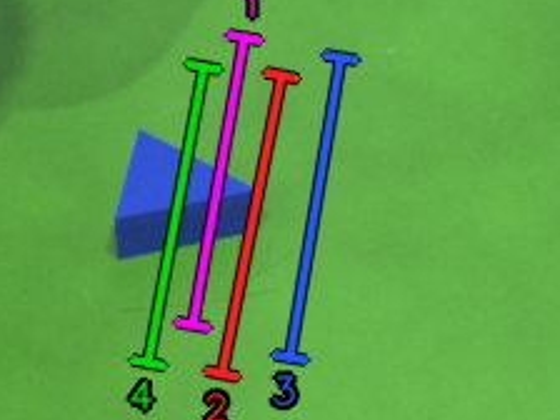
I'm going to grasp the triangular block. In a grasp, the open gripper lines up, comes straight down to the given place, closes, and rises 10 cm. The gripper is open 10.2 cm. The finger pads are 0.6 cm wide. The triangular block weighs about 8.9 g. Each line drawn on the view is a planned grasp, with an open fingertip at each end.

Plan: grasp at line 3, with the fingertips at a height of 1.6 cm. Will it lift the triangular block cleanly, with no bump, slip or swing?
No
